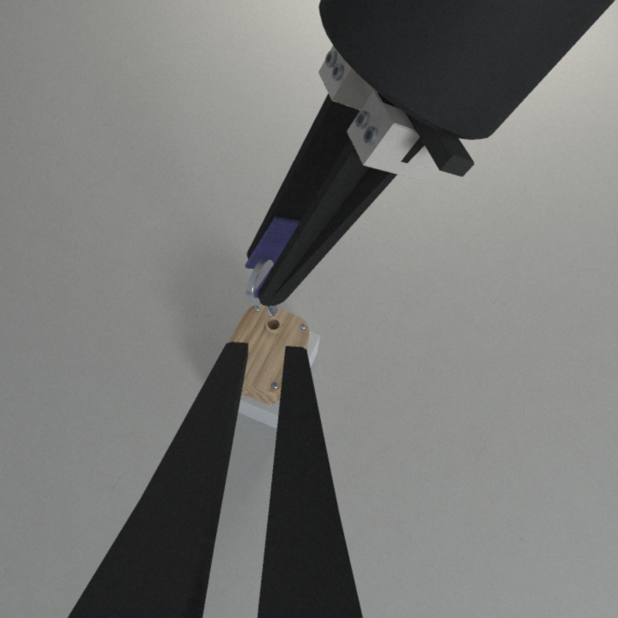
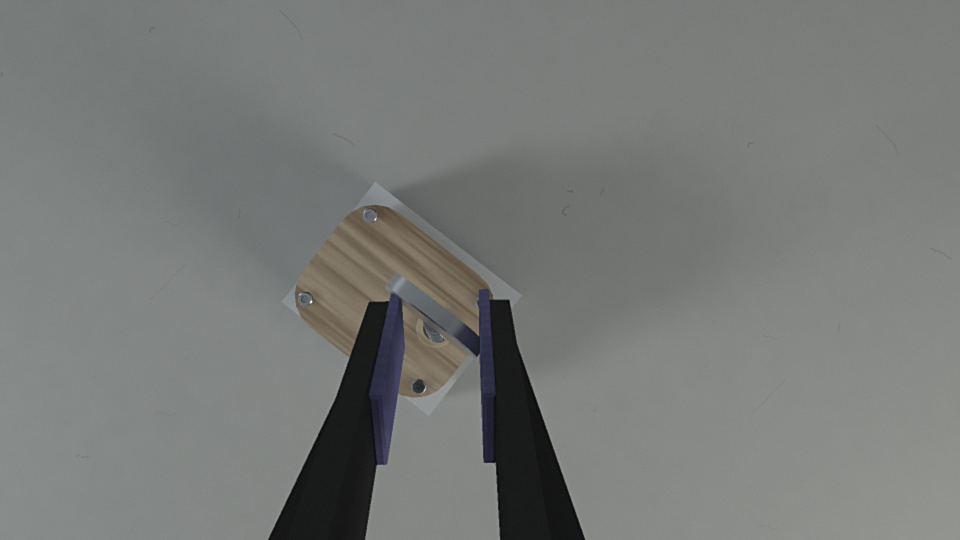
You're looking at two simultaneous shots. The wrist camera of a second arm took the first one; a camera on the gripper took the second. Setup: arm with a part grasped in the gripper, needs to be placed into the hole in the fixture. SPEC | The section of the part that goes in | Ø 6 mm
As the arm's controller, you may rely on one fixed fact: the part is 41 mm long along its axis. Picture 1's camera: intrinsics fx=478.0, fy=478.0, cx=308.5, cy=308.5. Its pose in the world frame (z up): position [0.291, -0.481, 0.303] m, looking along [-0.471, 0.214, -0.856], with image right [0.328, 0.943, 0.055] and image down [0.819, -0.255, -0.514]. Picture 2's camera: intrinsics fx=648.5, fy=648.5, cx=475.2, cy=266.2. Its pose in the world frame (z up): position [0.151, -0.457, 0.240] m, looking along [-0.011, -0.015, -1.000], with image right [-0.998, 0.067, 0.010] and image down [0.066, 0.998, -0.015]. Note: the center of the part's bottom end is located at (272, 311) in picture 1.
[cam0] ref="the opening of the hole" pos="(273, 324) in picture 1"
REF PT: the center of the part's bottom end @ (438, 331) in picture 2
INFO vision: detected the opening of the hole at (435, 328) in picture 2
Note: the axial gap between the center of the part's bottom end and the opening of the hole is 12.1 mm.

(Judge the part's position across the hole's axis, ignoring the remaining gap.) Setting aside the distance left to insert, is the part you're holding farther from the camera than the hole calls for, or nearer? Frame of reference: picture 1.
Farther
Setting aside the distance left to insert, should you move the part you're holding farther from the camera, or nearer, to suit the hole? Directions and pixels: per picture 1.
Nearer
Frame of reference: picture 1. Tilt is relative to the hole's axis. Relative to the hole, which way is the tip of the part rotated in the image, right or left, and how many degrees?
Right, 11 degrees
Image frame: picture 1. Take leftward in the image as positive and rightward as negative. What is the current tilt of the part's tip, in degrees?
-11°
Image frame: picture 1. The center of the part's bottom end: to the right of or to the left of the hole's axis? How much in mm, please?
Left, 0.3 mm
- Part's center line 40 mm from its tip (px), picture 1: (256, 272)
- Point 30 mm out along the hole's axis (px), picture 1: (273, 296)
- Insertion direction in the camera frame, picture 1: [-0.05, 0.51, 0.86]
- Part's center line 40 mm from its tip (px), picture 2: (433, 311)
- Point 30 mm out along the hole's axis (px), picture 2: (428, 338)
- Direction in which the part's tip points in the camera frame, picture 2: [-0.03, 0.20, 0.98]
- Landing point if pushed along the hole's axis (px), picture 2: (440, 328)
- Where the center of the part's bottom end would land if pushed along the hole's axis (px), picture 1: (273, 322)
